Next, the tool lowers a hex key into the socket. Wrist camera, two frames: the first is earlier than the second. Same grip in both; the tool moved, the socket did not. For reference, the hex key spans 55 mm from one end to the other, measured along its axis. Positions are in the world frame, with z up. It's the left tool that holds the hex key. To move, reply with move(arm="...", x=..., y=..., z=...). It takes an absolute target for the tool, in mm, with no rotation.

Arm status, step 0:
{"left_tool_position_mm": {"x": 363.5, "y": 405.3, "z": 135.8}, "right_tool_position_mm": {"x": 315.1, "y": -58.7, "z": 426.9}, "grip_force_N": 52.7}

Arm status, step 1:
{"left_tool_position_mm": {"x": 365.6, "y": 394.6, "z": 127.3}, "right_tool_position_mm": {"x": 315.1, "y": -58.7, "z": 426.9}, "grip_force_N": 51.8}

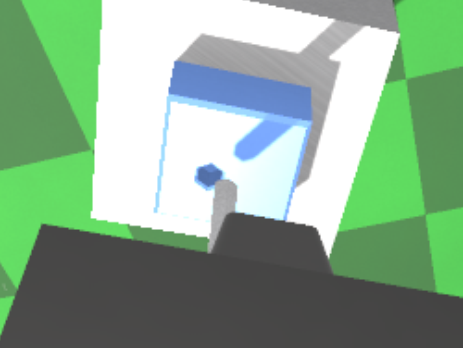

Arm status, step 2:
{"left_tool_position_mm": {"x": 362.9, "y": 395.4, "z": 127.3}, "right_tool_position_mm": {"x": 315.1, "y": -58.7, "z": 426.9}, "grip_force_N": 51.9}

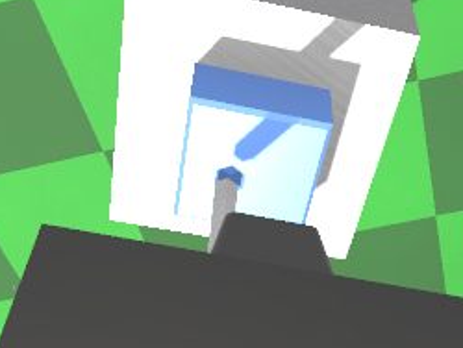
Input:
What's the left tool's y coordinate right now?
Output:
395.4

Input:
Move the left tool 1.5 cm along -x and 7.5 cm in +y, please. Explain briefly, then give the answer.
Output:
Now at {"x": 362.9, "y": 395.4, "z": 127.3}
Move by {"x": -15.0, "y": 75.0, "z": 0.0}
x: 362.9 - 15.0 = 347.9
y: 395.4 + 75.0 = 470.4
z: 127.3 + 0.0 = 127.3
Answer: move(arm="left", x=347.9, y=470.4, z=127.3)

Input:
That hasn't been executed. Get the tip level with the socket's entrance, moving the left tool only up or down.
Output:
move(arm="left", x=362.9, y=395.4, z=121.8)
